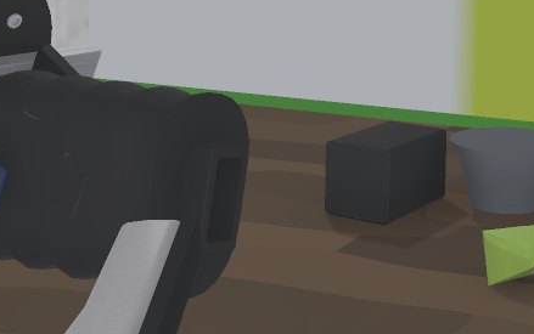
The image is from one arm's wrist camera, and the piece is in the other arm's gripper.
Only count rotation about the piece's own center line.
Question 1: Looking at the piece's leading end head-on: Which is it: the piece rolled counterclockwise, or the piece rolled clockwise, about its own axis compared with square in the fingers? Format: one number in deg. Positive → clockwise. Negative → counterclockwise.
13
